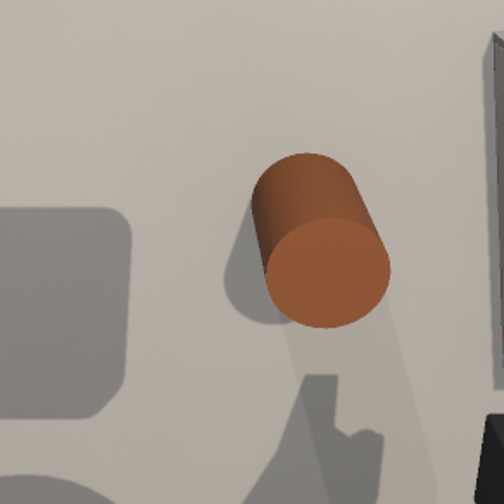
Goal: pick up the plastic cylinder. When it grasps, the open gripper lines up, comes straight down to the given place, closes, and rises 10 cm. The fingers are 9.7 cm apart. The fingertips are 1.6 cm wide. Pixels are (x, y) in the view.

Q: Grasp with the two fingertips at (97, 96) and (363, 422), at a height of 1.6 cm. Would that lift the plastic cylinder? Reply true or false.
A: false
